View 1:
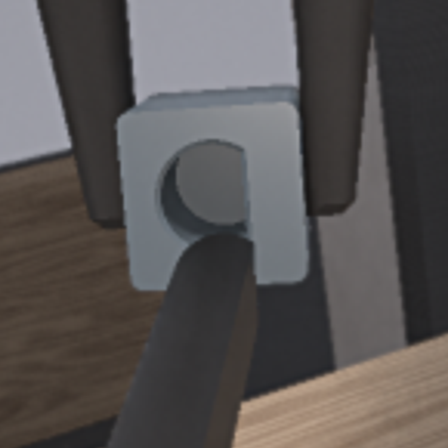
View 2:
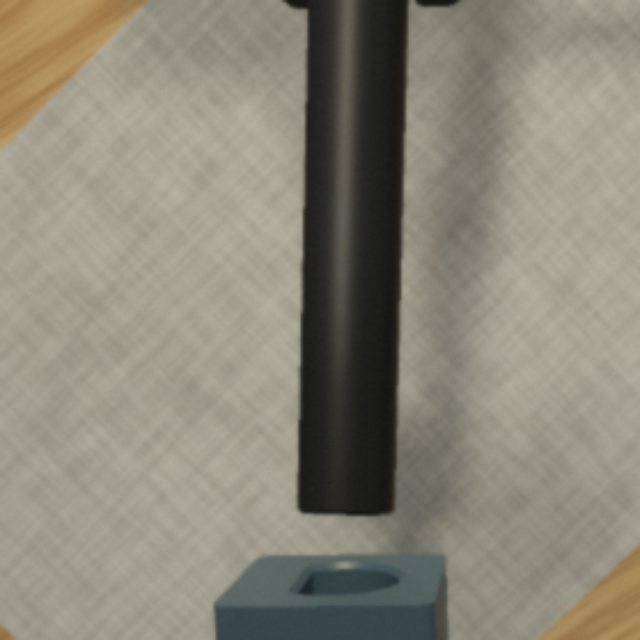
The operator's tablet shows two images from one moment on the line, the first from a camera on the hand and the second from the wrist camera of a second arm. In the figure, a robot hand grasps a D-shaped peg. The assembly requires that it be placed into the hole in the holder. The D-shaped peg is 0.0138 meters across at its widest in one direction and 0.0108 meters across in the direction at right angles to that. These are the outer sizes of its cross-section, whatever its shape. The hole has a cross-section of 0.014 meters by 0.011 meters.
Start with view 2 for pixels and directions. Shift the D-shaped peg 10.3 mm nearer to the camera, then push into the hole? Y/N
No. Tilt the D-shaped peg's tail end 4° to the left and 8° nearer to the camera, pivoting on its tip. Twist it 2° anticlockwise, as seen from its tail end. Then make that move, and push it straight in.
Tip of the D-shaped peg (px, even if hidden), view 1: (226, 282)
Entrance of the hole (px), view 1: (213, 198)
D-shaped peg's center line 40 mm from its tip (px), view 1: (189, 415)
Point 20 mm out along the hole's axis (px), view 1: (201, 222)
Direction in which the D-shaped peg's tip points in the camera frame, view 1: [0.07, -0.40, 0.91]
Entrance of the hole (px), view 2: (338, 577)
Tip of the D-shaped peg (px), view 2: (338, 512)
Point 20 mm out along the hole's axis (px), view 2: (330, 403)
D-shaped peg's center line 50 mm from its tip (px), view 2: (348, 96)
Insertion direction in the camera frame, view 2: [0.02, 0.98, 0.21]
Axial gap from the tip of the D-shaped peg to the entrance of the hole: 5.6 mm
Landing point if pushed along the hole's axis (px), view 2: (340, 557)
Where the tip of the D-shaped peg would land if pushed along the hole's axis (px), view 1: (228, 274)
